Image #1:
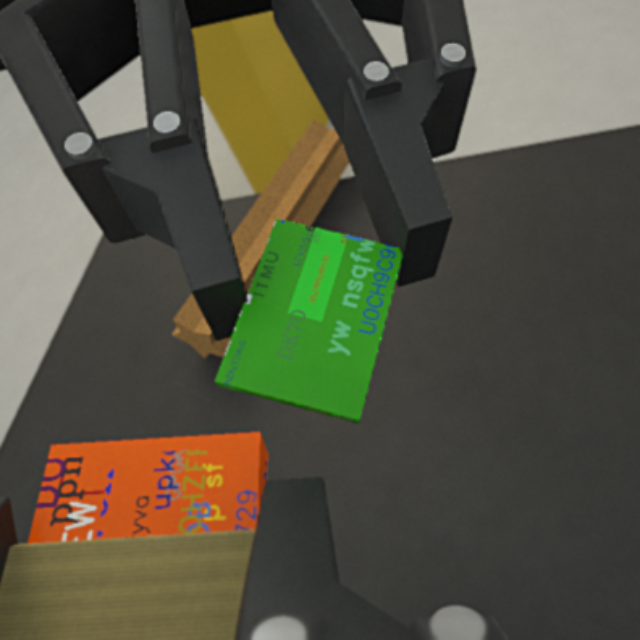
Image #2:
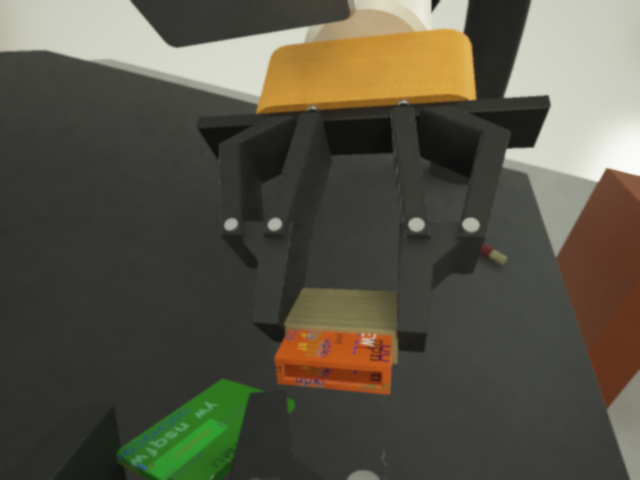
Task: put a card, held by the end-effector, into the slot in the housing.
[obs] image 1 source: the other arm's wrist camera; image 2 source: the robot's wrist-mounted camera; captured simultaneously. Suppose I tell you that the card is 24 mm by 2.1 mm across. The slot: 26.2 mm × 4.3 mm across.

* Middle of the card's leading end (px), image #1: (286, 403)
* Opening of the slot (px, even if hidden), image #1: (163, 449)
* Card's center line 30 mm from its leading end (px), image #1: (336, 244)
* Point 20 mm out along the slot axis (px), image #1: (178, 335)
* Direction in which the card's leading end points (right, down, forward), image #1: [-0.26, 0.85, -0.46]
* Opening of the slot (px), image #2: (331, 375)
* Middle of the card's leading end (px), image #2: (257, 392)
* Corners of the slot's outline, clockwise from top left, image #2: (283, 365), (380, 373), (381, 386), (284, 378)
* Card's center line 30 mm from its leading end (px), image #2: (159, 470)
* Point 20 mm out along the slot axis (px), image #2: (314, 437)
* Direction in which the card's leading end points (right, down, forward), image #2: [0.51, -0.20, 0.83]
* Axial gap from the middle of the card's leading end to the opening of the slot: 7.0 mm
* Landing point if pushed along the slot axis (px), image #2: (265, 374)
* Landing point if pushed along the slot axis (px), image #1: (286, 445)
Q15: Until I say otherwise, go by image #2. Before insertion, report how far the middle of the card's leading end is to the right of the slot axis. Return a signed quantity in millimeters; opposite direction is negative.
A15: -16.5
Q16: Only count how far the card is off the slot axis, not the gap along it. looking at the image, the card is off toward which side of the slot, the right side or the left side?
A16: the left side
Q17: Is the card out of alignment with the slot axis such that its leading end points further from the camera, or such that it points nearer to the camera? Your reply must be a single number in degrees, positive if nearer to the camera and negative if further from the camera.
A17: -1
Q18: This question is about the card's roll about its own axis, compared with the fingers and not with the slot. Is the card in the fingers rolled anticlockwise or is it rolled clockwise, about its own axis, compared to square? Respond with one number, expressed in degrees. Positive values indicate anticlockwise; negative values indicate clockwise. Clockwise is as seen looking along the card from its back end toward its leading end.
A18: 0
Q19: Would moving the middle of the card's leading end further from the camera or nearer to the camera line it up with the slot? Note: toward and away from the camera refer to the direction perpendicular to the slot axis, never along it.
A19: Nearer
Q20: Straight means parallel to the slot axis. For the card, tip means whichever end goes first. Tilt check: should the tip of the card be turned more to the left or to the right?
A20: left
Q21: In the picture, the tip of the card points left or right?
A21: right
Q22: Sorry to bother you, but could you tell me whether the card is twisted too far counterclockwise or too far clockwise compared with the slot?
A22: Counterclockwise
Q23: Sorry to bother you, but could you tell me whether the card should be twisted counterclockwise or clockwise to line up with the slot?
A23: Clockwise
